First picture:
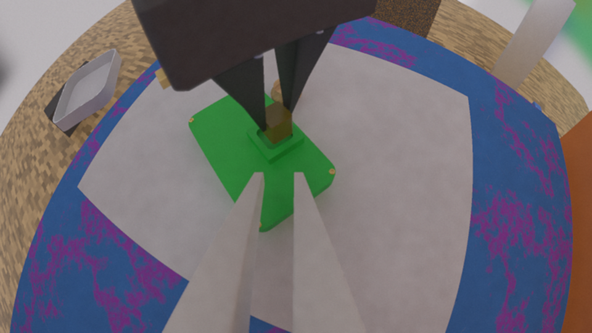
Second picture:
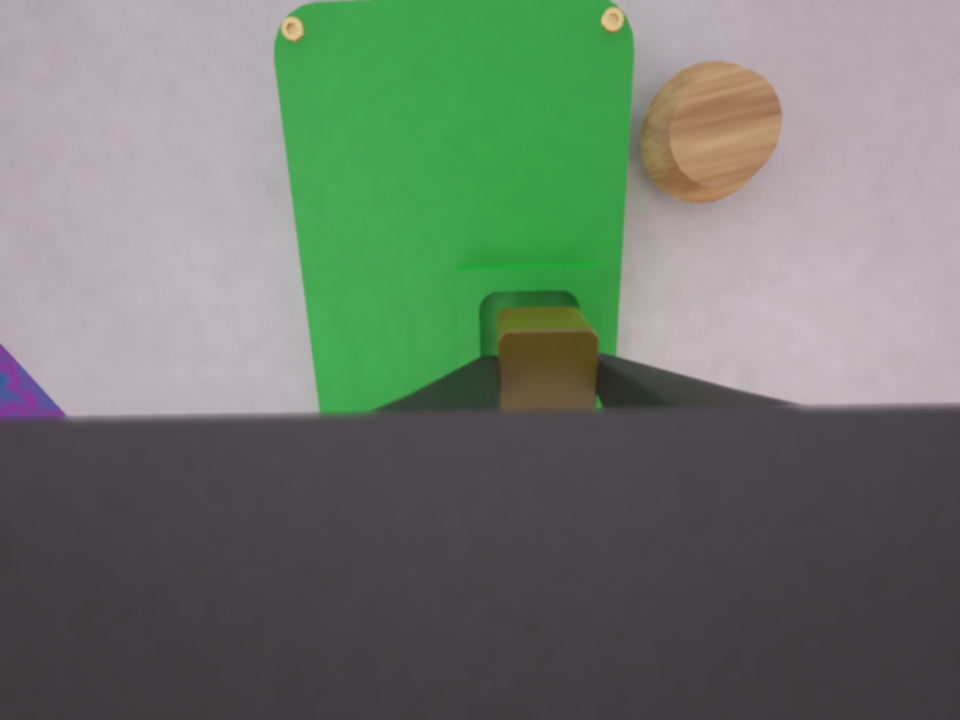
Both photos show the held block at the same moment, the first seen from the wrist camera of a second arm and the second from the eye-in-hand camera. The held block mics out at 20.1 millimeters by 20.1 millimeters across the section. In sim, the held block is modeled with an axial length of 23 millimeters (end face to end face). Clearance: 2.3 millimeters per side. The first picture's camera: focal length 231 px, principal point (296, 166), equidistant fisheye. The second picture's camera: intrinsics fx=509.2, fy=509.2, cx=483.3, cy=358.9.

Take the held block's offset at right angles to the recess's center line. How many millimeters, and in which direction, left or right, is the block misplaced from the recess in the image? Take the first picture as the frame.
2.2 mm, right
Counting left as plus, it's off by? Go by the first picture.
-2.2 mm
